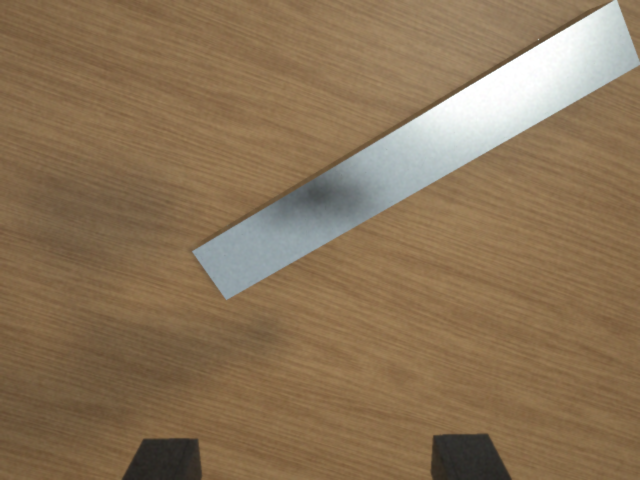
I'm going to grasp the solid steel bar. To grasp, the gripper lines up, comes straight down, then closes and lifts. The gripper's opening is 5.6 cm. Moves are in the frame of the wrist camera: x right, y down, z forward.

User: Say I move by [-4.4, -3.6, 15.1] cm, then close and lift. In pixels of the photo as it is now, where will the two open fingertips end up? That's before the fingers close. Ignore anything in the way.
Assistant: [193, 268] and [290, 267]

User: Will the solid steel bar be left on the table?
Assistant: Yes.
